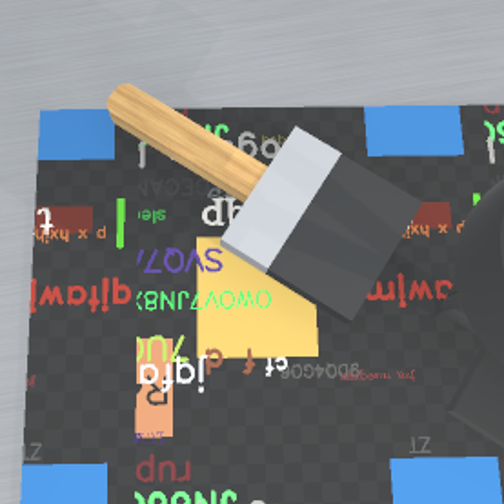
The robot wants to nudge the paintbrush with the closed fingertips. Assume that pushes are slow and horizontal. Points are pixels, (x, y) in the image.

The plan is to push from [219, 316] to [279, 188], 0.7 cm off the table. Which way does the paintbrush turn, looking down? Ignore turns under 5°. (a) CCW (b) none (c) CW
b
